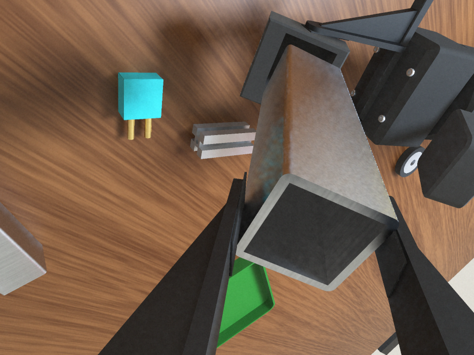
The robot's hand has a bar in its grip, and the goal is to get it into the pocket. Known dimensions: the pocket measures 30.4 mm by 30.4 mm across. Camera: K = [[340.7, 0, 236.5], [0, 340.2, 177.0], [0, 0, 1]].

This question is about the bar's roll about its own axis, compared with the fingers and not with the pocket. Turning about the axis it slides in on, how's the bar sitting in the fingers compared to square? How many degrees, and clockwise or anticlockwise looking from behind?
20.6 degrees clockwise

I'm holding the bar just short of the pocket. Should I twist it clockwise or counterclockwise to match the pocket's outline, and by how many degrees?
Counterclockwise, 3.6 degrees.
